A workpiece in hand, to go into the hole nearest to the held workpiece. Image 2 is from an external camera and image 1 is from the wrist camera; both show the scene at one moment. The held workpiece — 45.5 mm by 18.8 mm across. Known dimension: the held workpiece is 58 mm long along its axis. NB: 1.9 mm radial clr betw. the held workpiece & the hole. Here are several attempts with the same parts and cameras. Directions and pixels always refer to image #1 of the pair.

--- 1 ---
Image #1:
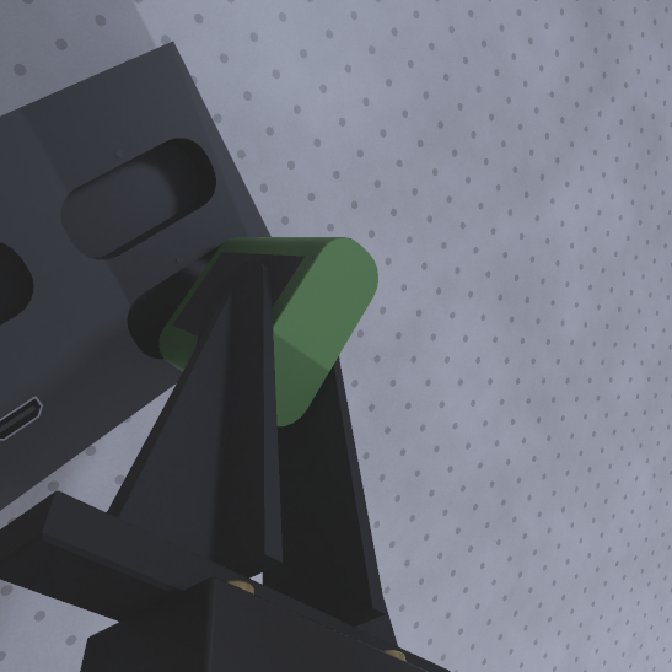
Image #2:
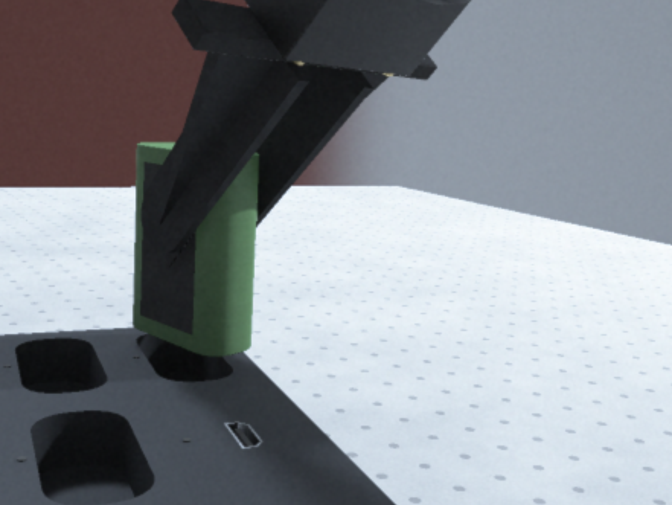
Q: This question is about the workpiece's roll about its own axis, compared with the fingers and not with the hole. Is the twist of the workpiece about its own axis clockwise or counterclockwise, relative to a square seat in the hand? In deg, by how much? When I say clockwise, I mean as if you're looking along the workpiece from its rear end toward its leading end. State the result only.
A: 0°
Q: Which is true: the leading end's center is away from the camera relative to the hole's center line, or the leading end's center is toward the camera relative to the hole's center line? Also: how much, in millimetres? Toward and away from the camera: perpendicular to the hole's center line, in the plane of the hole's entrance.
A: away, 2.9 mm
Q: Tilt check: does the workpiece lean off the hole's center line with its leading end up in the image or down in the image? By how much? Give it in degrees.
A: down, 1°
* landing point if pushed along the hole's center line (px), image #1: (208, 301)
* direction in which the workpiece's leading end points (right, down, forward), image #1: [-0.49, -0.06, 0.87]

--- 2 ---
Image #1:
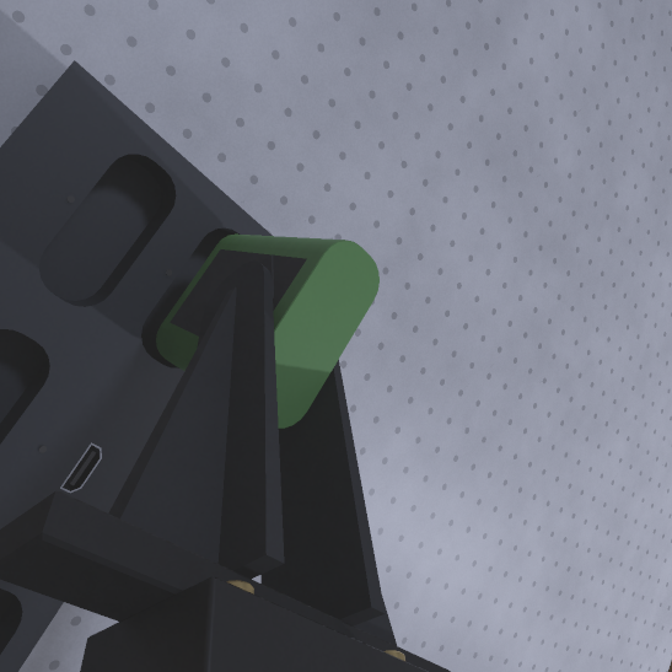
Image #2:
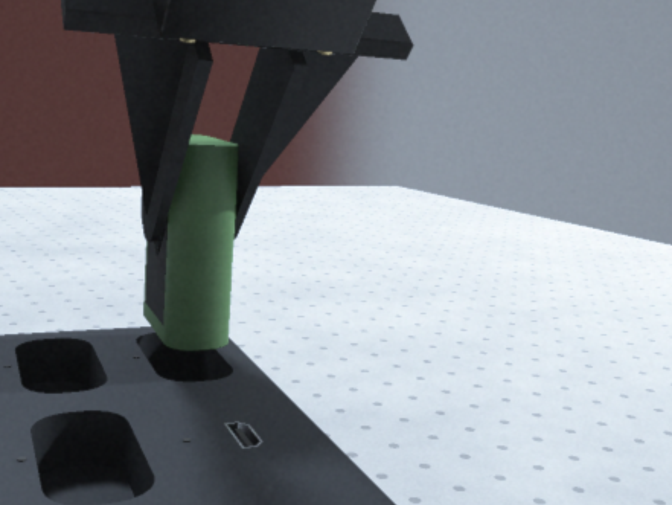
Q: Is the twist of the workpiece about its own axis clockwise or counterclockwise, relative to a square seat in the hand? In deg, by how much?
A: 0°
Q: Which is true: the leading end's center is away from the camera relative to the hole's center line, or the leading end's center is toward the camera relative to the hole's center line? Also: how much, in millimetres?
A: 0.0 mm
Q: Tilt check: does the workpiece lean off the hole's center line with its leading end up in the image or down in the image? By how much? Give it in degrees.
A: 0°
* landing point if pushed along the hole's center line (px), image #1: (201, 297)
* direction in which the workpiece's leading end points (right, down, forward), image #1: [-0.51, -0.09, 0.86]

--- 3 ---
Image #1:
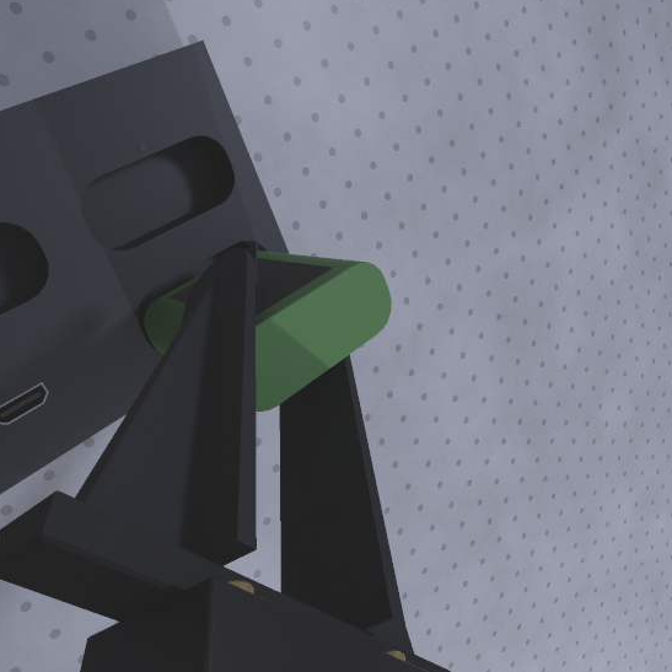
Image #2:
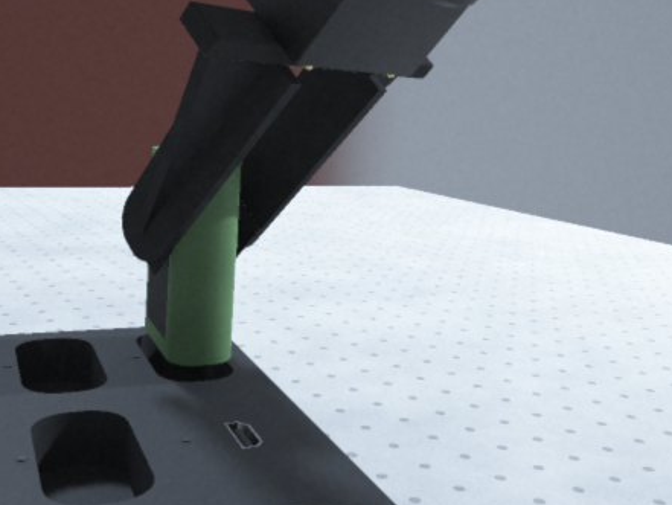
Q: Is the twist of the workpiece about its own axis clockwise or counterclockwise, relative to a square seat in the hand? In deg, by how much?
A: clockwise, 27°
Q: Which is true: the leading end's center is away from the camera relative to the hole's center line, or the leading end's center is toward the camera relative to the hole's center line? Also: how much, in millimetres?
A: toward, 1.0 mm
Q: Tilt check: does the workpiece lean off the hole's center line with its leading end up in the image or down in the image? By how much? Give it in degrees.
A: 0°
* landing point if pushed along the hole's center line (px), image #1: (207, 299)
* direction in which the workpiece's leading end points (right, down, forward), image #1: [-0.51, -0.09, 0.86]
